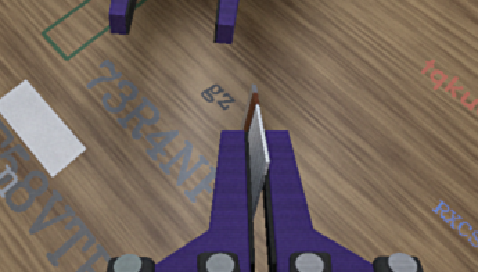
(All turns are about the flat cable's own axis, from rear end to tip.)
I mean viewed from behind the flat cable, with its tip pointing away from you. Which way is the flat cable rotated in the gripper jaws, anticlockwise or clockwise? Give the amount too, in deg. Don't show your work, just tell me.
13.1 degrees clockwise

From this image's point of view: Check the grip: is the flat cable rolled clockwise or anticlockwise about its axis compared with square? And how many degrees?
13.1 degrees clockwise
